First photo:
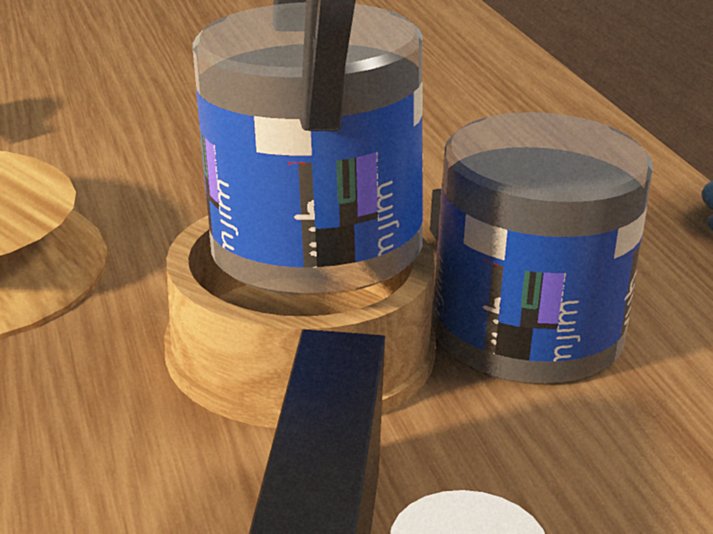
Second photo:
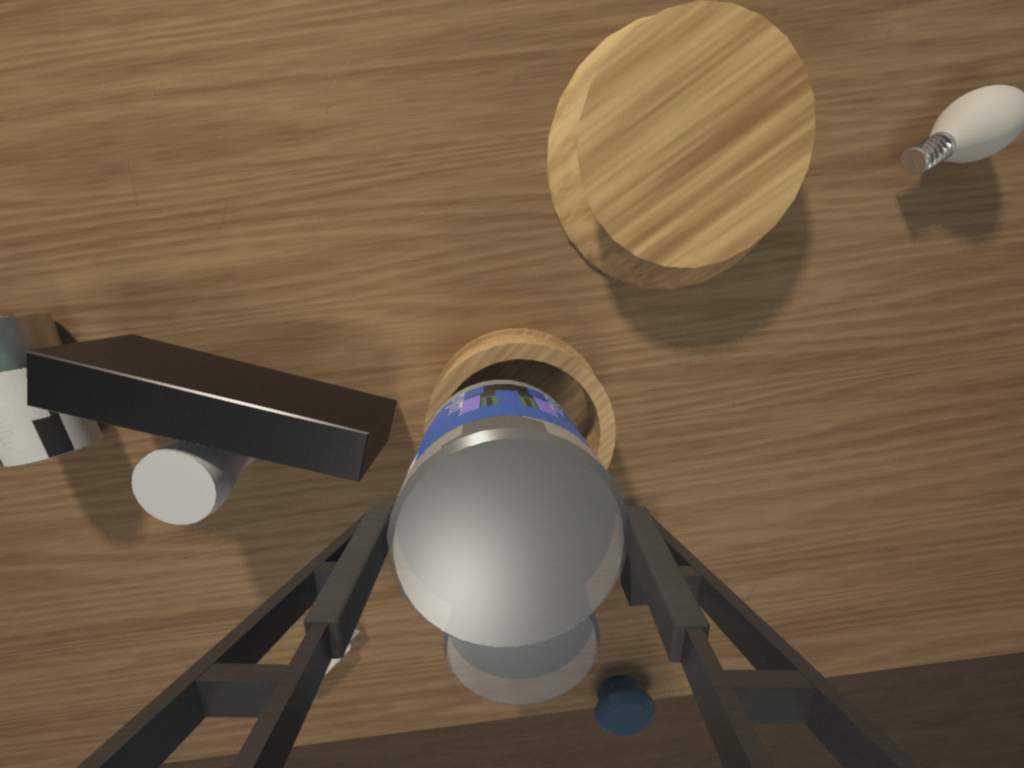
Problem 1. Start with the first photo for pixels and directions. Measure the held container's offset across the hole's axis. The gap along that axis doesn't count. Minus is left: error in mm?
4.9 mm

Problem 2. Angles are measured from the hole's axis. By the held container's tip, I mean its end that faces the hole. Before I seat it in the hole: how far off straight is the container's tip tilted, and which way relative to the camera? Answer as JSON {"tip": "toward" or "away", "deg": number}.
{"tip": "toward", "deg": 2}

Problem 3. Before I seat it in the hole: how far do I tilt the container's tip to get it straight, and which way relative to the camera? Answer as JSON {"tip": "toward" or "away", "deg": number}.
{"tip": "away", "deg": 2}

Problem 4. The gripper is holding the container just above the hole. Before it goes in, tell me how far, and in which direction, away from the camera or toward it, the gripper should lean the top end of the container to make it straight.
2 degrees, toward the camera

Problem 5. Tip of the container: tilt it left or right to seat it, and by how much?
Left by 3°

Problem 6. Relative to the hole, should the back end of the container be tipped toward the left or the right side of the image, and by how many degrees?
Toward the right side, 3 degrees

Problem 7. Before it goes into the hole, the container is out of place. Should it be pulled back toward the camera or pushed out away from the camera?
Pushed out
